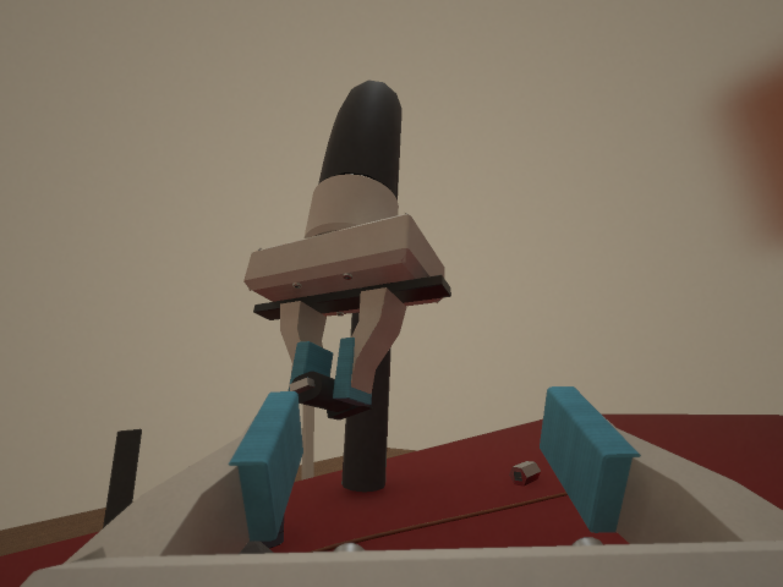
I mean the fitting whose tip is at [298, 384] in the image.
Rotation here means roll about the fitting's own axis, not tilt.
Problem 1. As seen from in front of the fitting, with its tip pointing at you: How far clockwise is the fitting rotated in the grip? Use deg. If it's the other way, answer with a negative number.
-19
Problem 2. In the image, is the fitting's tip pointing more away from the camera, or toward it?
Toward
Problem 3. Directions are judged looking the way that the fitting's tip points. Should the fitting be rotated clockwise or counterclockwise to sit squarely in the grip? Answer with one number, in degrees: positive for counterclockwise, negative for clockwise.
19
